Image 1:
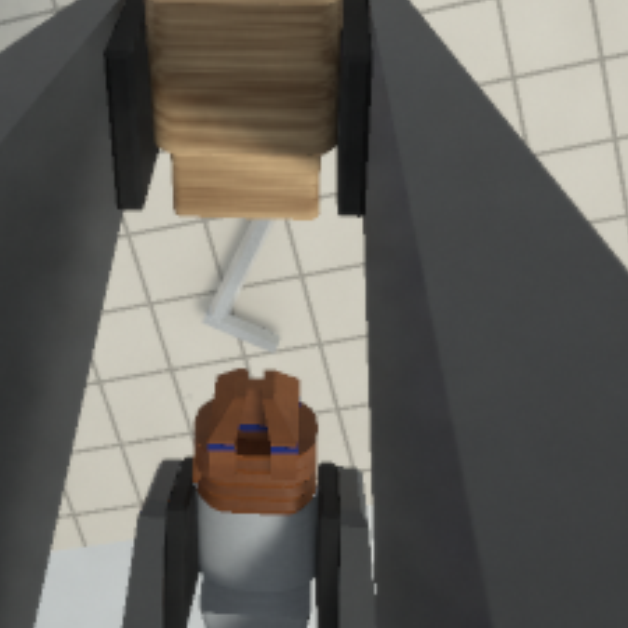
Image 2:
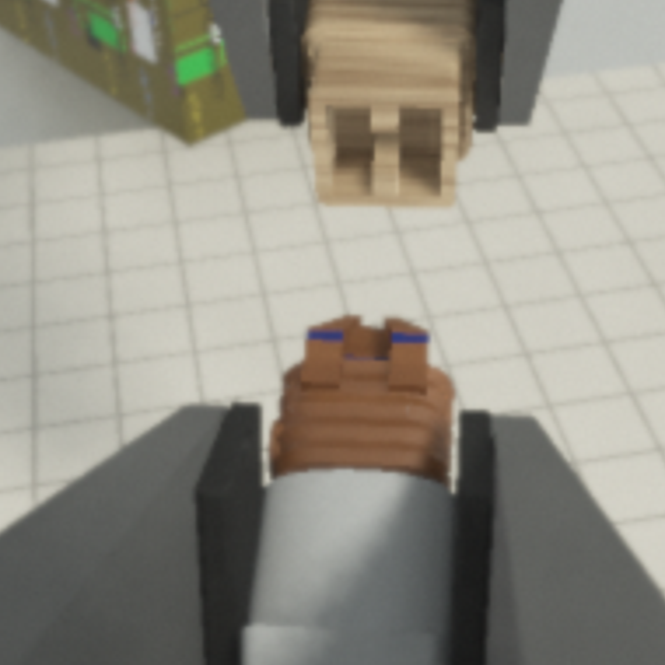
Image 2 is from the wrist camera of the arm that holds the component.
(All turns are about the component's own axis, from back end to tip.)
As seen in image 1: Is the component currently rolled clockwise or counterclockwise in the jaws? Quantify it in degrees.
0°
